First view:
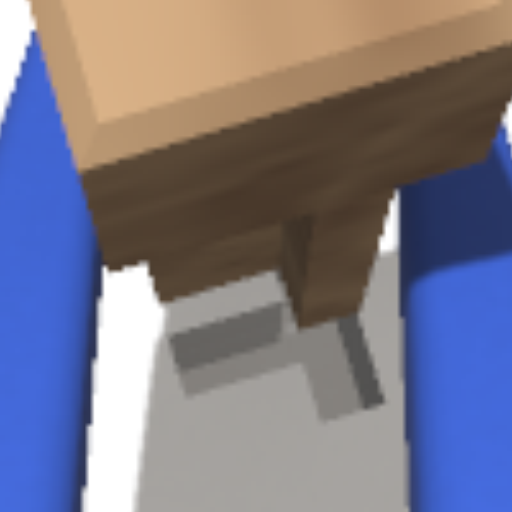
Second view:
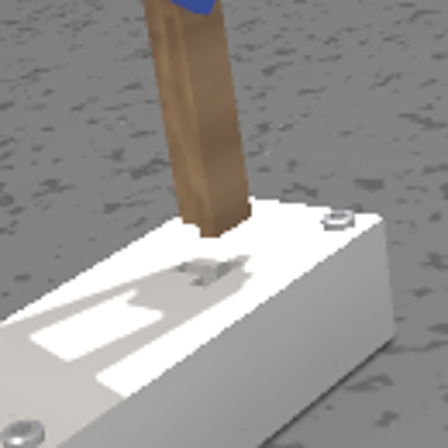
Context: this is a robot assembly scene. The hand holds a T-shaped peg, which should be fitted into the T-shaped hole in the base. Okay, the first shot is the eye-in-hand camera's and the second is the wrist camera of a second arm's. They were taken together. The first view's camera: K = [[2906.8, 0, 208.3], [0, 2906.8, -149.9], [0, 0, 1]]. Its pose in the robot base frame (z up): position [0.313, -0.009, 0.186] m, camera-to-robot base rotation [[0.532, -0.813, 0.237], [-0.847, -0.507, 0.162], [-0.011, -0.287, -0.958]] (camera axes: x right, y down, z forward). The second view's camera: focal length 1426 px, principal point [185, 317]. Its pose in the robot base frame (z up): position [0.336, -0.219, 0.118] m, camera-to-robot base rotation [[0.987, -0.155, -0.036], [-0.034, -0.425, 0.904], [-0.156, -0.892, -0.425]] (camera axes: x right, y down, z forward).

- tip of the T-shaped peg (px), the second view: [210, 224]
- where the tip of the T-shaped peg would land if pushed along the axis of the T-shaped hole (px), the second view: [216, 259]
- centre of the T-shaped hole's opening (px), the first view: [266, 339]
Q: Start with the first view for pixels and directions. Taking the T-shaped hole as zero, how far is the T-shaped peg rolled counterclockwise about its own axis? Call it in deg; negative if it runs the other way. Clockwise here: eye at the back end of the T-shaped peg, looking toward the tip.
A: 0
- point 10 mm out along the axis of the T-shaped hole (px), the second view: [192, 215]
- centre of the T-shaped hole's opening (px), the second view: [201, 270]
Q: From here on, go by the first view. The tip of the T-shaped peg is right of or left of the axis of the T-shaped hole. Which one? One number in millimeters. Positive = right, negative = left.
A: -1
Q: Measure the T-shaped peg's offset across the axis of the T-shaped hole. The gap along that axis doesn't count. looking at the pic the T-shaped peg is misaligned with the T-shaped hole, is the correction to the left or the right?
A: to the right
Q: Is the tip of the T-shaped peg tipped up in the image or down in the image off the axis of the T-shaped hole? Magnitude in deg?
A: 0°
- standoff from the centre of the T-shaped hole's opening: 7 mm
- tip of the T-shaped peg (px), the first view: [240, 248]
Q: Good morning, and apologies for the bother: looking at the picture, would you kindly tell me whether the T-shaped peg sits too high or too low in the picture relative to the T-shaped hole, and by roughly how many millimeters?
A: Too high, by 4 mm
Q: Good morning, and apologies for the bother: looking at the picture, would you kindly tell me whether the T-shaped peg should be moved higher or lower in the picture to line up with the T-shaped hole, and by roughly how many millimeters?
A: Lower, by 4 mm
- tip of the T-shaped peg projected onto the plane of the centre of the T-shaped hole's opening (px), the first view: [240, 266]
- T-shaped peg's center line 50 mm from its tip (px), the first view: [240, 40]
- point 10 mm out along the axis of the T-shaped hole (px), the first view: [268, 315]
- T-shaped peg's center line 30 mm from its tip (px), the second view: [182, 51]
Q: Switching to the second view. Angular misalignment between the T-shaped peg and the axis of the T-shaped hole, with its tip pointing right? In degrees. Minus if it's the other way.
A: 0
